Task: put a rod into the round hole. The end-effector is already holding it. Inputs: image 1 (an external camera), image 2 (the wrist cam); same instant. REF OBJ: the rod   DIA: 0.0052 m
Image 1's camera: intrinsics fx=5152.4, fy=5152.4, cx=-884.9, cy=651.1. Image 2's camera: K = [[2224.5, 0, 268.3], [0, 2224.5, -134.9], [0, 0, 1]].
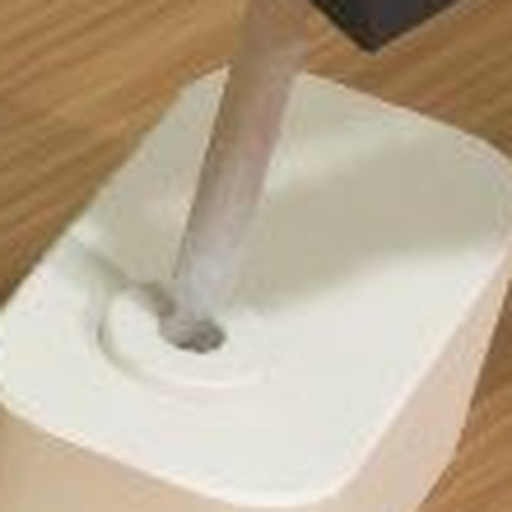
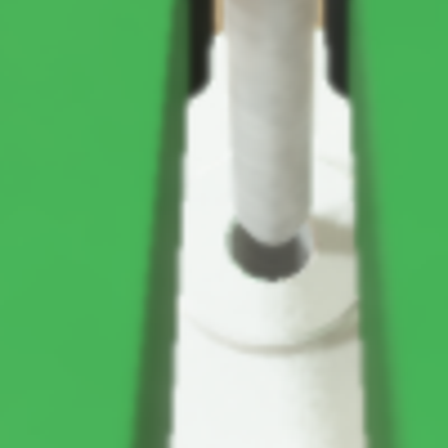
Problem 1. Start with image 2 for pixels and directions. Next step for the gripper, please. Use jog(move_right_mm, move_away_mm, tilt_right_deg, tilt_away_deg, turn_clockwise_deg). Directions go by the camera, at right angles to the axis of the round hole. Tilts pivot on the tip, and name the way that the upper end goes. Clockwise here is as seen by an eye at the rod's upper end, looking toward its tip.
jog(-0.1, -0.1, 0, 0, 0)
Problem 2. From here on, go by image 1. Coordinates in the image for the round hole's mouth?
(190, 330)
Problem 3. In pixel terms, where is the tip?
(195, 307)
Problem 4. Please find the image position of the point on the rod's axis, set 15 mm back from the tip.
(237, 160)
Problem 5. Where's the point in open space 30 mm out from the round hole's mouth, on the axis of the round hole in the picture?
(274, 30)
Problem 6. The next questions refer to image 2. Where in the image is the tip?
(272, 223)
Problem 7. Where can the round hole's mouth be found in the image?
(271, 240)
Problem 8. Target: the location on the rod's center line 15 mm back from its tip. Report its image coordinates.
(271, 105)
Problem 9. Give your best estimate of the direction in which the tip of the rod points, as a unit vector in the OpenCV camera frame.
[0.01, 0.60, 0.80]
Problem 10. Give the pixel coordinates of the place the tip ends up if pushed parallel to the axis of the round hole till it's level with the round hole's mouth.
(272, 239)
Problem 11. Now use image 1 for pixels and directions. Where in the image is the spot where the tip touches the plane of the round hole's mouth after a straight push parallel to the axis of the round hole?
(189, 329)
